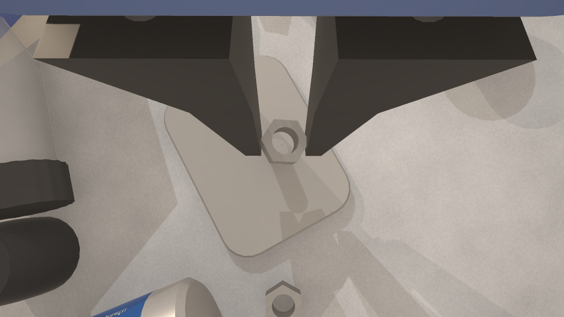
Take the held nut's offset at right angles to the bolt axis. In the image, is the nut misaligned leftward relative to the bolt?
No
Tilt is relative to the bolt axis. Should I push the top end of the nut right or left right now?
Left
